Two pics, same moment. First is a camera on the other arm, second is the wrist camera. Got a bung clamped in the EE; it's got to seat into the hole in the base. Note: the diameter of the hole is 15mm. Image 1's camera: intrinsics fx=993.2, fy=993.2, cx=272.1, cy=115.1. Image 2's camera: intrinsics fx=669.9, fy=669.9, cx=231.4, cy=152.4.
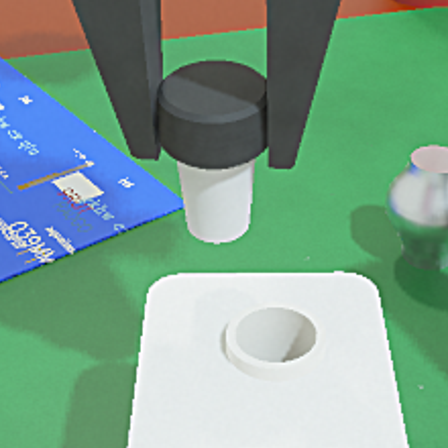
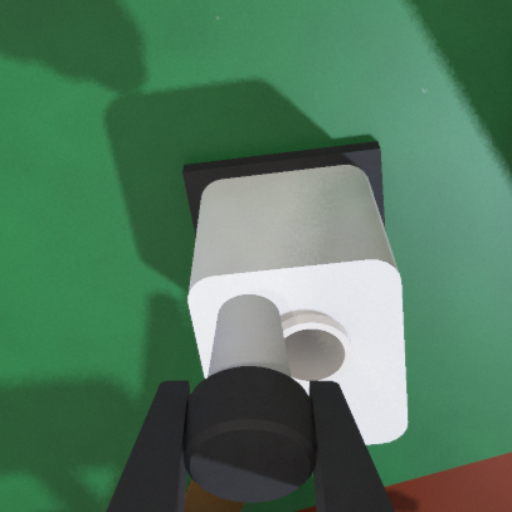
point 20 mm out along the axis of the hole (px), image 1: (277,244)
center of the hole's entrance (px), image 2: (310,355)

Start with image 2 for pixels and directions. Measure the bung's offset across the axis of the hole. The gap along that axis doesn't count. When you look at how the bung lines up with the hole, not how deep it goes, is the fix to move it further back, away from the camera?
Yes
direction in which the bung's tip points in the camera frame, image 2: [0.02, -0.52, 0.85]
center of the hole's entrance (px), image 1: (276,334)
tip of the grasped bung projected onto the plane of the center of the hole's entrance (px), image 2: (249,284)

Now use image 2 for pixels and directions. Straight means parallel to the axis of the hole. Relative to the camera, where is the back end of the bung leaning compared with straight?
Away from the camera

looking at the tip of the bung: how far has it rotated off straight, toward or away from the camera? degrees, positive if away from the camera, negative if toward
-5°

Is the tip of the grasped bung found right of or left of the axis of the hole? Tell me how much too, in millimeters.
left, 12.2 mm
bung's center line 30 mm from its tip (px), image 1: (214,92)
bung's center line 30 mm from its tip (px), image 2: (249,459)
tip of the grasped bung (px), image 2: (248,317)
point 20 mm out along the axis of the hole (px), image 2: (319,430)
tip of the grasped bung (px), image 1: (218,222)
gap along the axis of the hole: 10.3 mm
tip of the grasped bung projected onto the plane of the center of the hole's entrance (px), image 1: (219,265)
